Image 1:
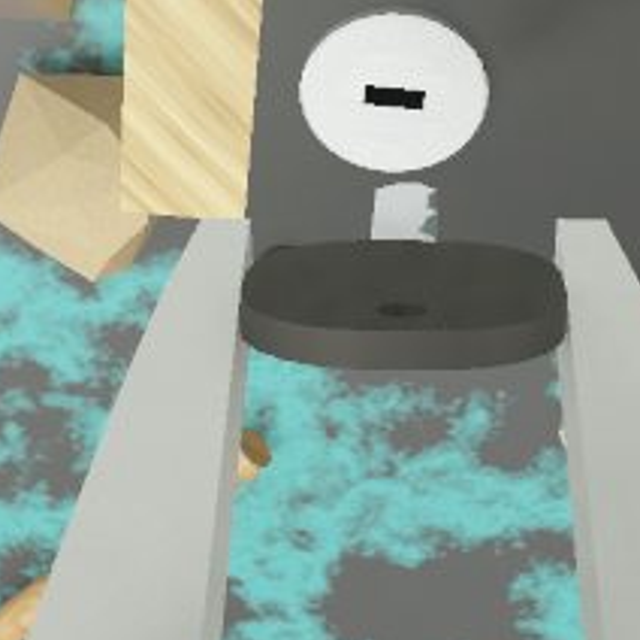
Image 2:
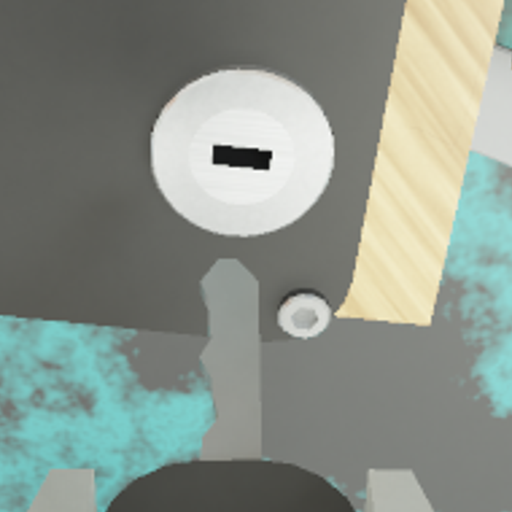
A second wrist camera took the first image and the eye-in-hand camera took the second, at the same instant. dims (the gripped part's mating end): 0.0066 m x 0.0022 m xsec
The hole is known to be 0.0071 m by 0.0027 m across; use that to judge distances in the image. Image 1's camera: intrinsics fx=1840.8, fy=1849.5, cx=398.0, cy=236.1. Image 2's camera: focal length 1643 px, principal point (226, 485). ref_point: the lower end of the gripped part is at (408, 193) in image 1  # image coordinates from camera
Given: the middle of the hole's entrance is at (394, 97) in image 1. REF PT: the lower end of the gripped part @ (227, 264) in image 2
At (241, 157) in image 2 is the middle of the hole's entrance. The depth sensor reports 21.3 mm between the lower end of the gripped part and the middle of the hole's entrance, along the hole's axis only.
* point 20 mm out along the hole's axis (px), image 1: (393, 202)
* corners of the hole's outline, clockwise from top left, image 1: (365, 84), (426, 90), (423, 110), (362, 104)
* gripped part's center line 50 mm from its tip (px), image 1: (401, 339)
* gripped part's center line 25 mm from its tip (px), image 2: (229, 464)
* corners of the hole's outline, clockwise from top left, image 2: (213, 143), (272, 150), (269, 170), (211, 164)
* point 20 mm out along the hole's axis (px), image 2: (242, 241)
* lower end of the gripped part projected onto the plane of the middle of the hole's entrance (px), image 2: (228, 173)
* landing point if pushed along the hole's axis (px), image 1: (408, 81)
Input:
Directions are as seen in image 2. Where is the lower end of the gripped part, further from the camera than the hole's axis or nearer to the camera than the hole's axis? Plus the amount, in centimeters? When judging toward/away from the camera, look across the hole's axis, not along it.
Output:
further, 0.21 cm
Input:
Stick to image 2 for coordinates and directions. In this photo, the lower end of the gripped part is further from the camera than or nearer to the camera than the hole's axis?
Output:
further
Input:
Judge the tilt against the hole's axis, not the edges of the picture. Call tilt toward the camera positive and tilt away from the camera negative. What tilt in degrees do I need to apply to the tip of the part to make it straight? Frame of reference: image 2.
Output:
-24°
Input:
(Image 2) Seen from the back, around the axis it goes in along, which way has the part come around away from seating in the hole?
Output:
Counterclockwise
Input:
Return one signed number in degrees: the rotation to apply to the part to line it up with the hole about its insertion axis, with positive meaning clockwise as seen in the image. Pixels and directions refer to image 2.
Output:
7
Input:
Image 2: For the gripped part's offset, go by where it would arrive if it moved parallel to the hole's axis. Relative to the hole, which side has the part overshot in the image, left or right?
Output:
Left
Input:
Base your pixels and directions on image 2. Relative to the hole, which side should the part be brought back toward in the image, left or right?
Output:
Right
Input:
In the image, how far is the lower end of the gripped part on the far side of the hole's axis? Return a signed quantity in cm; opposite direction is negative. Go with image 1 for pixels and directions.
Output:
-0.22
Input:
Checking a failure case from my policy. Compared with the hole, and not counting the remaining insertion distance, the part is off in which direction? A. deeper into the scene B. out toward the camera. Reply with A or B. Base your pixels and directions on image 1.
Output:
B
